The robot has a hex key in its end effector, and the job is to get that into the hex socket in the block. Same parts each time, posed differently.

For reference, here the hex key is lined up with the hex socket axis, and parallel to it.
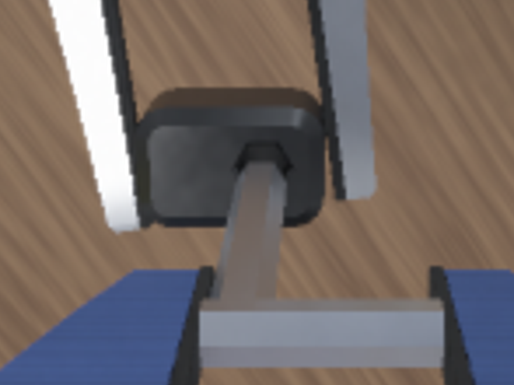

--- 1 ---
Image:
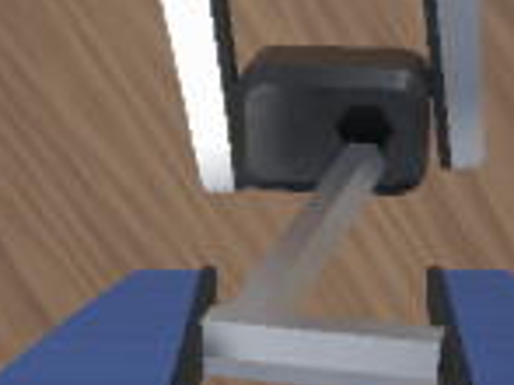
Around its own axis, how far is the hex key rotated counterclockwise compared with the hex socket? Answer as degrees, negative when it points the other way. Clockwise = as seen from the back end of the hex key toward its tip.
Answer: 1
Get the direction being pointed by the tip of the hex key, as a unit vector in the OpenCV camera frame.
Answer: [0.24, -0.40, 0.89]

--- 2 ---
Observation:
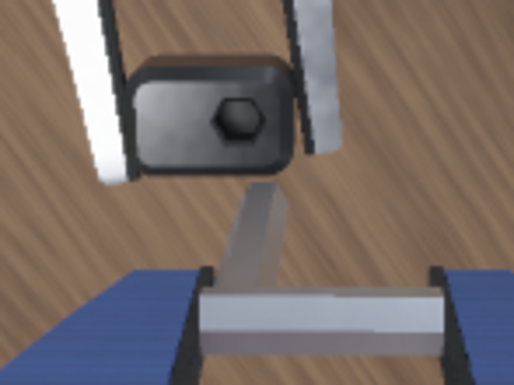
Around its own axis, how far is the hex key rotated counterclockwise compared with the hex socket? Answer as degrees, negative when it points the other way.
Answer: 0
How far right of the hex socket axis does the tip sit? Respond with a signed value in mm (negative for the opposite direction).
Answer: 5.1
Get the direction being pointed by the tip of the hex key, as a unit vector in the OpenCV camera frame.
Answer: [0.01, -0.27, 0.96]

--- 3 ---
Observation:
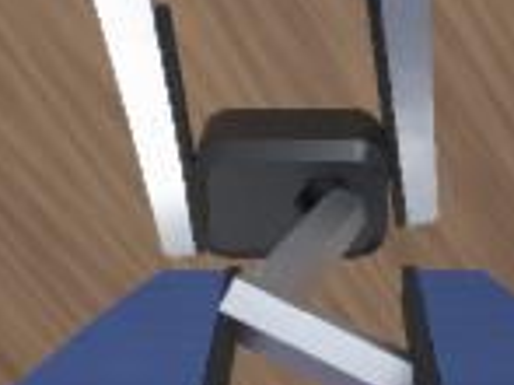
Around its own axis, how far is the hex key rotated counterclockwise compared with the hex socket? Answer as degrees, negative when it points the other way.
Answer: -24
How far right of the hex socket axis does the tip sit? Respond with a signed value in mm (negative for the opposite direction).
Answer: 2.4
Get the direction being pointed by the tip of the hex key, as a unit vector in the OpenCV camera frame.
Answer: [0.16, -0.24, 0.96]

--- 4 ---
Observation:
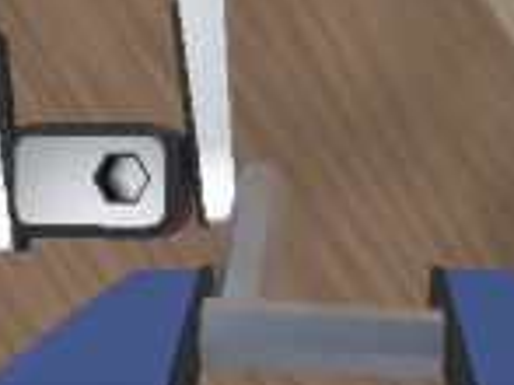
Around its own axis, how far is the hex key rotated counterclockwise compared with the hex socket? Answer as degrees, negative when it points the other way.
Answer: -3
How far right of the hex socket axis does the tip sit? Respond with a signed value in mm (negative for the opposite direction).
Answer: 22.6
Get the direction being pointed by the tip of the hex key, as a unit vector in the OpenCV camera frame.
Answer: [0.00, -0.34, 0.94]

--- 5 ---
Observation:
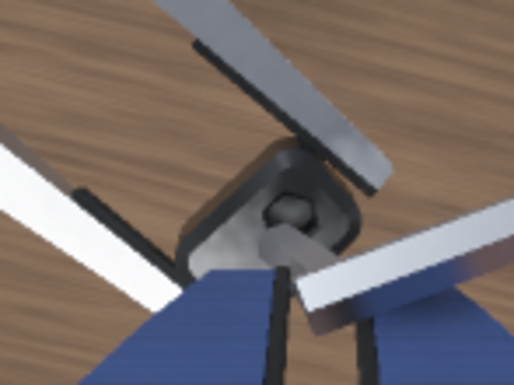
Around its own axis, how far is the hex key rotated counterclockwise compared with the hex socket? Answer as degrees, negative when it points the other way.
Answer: -23
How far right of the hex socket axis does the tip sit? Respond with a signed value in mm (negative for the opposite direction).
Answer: -1.6
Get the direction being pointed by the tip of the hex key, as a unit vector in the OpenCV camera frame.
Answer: [-0.12, -0.12, 0.99]

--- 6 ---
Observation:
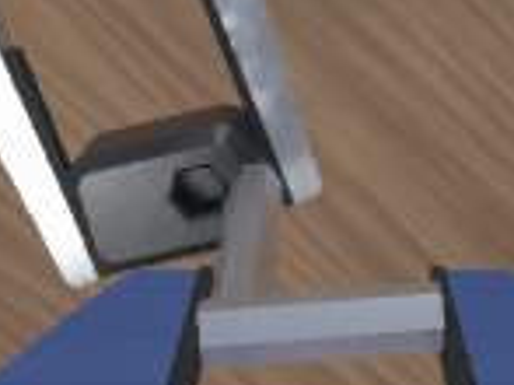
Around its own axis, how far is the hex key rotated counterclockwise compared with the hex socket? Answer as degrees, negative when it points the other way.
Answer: -9
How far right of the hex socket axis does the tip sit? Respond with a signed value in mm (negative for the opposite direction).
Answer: 7.5
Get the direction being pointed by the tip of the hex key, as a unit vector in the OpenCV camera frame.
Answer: [-0.01, -0.33, 0.94]

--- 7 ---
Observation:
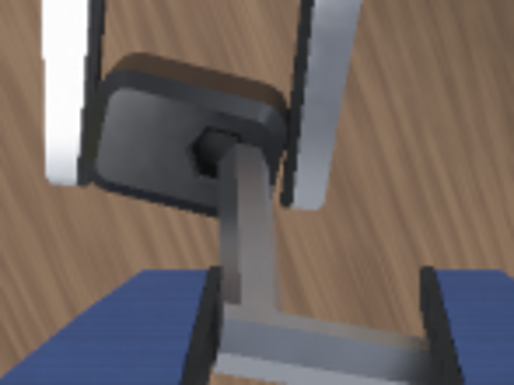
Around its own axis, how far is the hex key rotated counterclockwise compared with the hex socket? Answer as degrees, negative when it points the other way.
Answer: 2
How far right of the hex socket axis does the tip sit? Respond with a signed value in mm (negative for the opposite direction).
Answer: 3.6
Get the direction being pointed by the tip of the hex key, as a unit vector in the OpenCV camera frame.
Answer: [-0.07, -0.39, 0.92]
